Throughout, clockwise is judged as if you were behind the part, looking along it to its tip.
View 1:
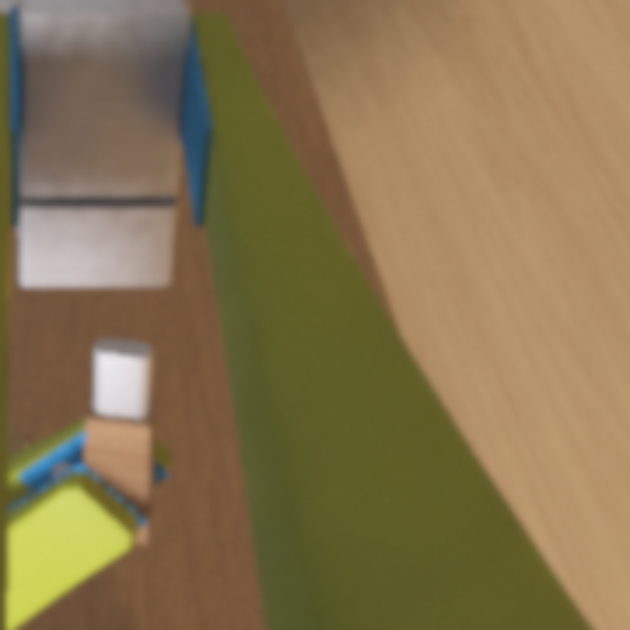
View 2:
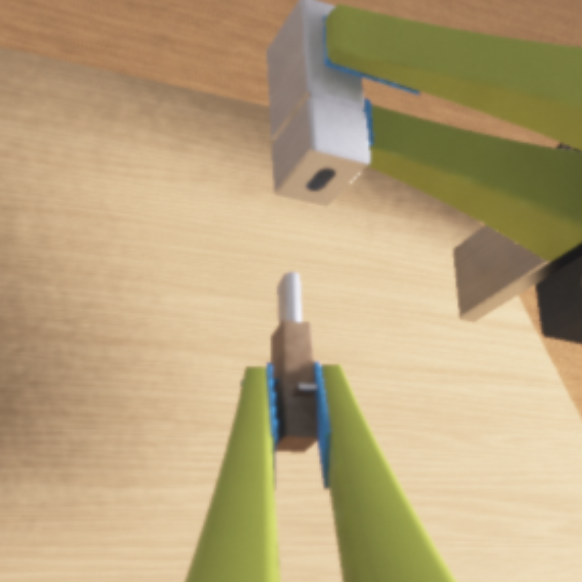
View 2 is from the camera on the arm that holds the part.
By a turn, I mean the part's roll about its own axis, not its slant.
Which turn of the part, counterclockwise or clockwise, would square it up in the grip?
counterclockwise
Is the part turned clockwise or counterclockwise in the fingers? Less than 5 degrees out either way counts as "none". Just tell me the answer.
clockwise
